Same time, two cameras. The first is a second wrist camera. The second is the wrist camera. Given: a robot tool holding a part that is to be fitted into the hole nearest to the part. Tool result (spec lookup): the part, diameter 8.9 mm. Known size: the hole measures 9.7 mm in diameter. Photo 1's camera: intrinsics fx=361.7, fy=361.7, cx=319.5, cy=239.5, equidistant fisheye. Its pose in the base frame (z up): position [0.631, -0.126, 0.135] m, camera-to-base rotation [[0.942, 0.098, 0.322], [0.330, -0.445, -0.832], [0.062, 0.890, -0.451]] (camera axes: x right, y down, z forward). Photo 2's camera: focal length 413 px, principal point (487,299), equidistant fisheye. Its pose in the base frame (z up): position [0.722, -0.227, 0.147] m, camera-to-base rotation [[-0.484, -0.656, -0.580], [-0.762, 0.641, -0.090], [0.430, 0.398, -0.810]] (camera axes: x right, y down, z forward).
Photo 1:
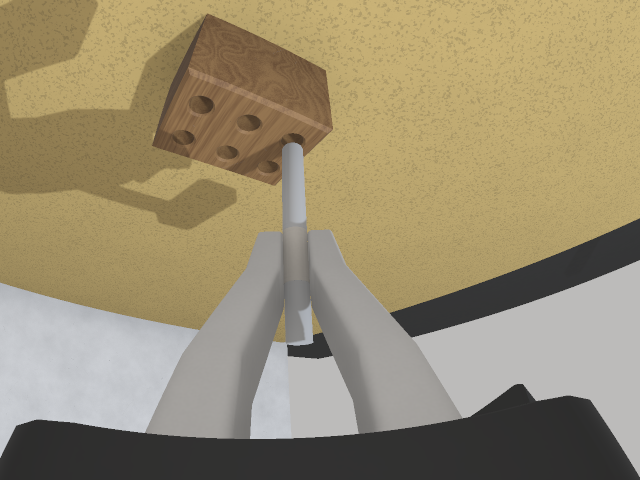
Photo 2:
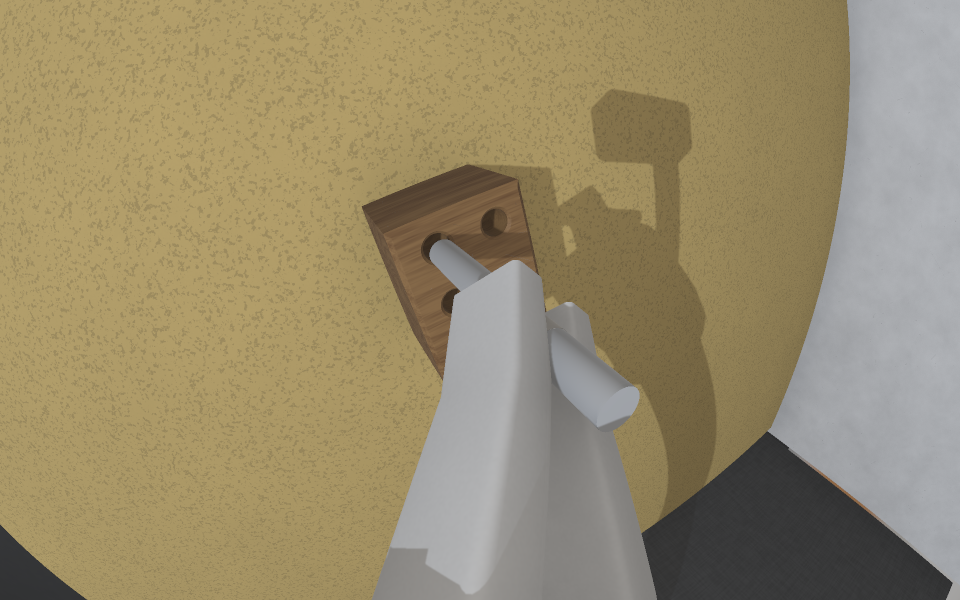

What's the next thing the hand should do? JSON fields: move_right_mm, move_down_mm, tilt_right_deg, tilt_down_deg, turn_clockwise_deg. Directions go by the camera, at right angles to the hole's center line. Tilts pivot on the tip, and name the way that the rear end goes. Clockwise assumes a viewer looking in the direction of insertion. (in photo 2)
{"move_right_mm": 0.1, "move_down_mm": -0.1, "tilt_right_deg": 0, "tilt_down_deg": 0, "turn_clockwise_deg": 0}
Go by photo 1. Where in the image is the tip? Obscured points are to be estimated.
(292,148)
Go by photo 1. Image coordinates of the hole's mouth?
(292,142)
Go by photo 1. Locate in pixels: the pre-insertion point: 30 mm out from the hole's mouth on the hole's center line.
(293,200)
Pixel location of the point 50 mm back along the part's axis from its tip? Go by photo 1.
(295,256)
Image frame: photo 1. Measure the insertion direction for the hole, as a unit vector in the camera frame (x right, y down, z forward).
[-0.06, -0.89, 0.45]
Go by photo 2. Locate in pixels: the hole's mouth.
(438,248)
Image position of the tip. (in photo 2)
(442,252)
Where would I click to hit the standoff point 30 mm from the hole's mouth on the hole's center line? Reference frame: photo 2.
(476,282)
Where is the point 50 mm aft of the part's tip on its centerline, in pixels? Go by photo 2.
(523,324)
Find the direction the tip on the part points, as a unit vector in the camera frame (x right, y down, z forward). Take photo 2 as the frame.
[-0.43, -0.40, 0.81]
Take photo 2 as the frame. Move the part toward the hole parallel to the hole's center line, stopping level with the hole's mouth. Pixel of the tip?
(438,248)
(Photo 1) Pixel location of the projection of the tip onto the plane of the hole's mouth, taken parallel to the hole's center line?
(292,142)
